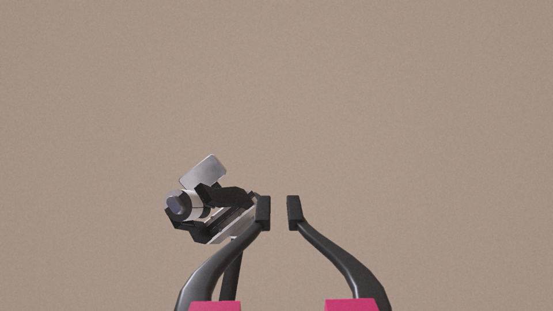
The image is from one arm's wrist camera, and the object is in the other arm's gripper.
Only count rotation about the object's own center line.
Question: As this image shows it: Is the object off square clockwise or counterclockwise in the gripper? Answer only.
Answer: counterclockwise
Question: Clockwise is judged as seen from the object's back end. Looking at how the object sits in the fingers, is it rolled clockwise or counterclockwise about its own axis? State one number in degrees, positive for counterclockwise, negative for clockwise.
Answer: -5
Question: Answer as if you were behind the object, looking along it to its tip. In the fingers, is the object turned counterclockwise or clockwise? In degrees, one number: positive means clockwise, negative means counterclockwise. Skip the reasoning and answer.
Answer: +5
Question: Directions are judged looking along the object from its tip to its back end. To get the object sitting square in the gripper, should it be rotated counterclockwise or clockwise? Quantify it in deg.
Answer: clockwise, 5 degrees
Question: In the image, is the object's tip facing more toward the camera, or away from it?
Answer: toward
